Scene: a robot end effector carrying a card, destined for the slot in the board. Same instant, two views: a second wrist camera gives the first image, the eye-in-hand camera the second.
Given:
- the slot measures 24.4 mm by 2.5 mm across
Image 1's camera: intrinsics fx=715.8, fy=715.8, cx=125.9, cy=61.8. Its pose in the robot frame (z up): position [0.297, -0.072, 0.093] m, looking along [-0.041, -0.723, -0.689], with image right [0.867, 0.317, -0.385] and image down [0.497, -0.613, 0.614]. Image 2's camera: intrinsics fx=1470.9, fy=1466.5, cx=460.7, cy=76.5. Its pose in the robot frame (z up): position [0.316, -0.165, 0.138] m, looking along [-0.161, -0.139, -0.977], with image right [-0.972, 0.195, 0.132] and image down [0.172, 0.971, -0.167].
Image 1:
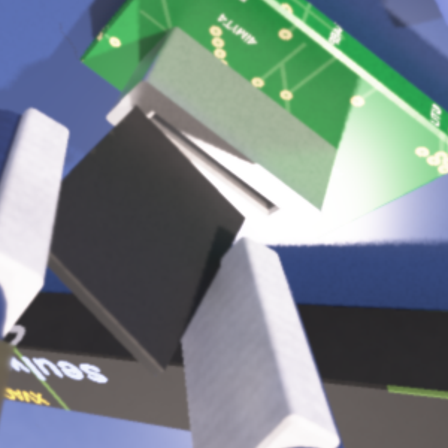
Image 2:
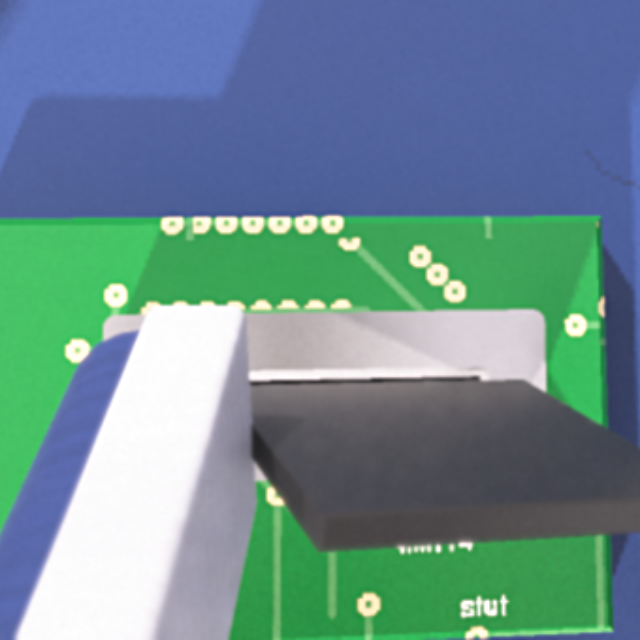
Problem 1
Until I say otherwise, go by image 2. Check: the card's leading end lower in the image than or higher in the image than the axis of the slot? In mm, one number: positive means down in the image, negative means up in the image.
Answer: 0

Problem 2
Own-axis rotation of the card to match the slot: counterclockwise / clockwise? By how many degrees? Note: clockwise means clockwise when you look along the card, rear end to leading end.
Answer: counterclockwise, 1.2 degrees

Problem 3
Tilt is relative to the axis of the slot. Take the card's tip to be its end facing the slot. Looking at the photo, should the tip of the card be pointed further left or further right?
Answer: It should be pointed further right.

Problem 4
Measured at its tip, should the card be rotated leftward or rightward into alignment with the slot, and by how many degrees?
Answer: Rightward, 11.3°

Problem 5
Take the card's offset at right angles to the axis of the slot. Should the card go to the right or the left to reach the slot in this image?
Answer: The left

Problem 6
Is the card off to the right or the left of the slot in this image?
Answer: The right

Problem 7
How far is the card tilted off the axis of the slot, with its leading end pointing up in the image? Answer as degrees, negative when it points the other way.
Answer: 10.2
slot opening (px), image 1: (211, 165)
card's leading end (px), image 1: (187, 163)
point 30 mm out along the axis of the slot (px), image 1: (139, 333)
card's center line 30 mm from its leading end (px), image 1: (94, 289)
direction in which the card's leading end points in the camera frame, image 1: [0.44, -0.38, 0.81]
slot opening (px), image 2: (328, 394)
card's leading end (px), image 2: (376, 395)
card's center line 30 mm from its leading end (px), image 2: (515, 511)
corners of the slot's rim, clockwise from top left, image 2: (170, 381), (481, 375), (482, 407), (169, 414)
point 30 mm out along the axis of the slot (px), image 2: (350, 418)
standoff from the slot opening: 3 mm
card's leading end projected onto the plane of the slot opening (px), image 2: (374, 394)
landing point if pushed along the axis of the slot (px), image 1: (193, 151)

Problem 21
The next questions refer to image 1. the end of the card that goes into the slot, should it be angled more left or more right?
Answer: left

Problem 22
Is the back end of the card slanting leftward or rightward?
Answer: It slants leftward.

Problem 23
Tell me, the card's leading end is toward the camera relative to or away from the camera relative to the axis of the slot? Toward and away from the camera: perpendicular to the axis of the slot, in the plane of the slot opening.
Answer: toward
